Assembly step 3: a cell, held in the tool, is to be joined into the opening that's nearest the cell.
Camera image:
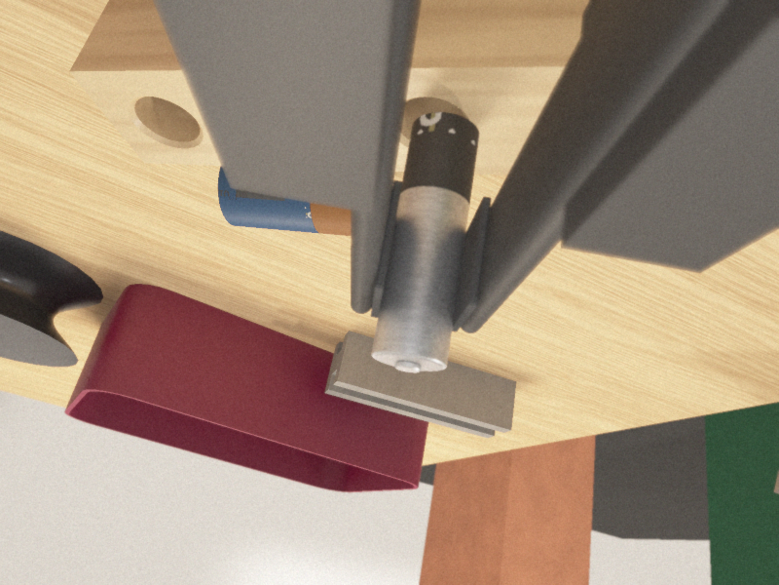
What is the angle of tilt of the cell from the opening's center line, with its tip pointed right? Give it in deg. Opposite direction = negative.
-1

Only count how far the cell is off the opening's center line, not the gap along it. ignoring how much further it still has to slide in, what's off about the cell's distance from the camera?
it's too close

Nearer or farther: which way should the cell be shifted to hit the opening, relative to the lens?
Farther

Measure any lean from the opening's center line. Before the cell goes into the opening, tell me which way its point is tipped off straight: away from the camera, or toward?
Toward

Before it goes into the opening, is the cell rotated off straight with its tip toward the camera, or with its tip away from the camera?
It's rotated with its tip toward the camera.
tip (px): [445, 130]
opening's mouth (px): [430, 127]
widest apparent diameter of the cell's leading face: 68 px
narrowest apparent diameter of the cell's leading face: 37 px
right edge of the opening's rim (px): [466, 134]
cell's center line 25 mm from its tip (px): [428, 240]
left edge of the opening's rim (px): [394, 120]
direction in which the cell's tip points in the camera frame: [0.17, -0.94, 0.28]
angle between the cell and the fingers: 90 deg
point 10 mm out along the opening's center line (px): [422, 164]
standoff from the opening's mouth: 3.3 mm
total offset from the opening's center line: 5.1 mm
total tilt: 9 deg
